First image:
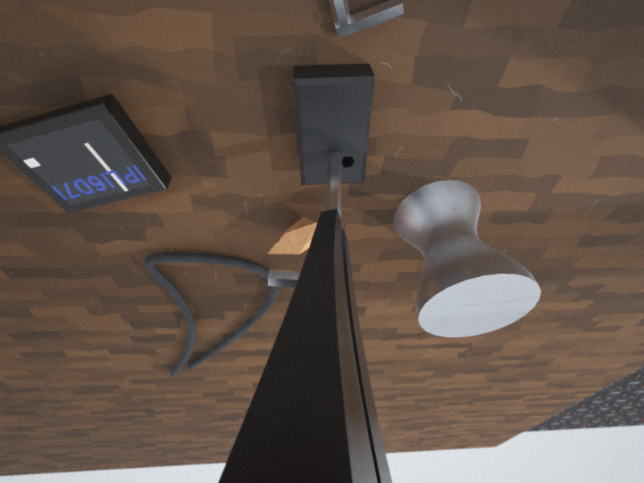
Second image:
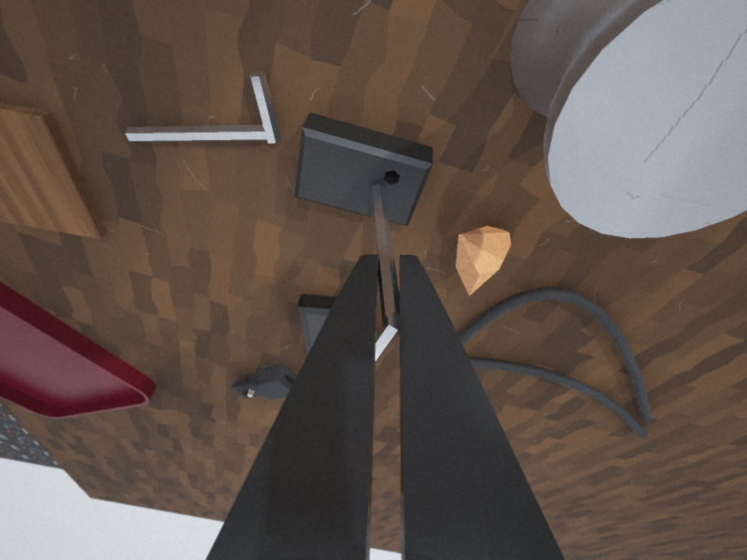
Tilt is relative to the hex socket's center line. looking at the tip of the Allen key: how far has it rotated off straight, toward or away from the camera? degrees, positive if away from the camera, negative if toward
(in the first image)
-10°

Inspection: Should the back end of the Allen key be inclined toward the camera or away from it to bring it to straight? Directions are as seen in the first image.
The back end should be inclined 10° toward the camera.

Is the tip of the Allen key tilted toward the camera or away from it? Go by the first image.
toward

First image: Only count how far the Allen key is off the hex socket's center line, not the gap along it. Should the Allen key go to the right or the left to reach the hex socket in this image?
The right

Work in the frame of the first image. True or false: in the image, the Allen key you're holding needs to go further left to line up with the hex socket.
False

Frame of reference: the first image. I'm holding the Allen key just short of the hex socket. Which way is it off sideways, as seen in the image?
Left.

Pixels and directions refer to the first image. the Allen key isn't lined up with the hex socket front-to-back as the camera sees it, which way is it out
forward, toward the camera

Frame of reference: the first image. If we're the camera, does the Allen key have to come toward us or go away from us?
away from us

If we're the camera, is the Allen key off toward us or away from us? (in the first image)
toward us

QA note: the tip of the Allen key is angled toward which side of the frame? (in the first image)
Right
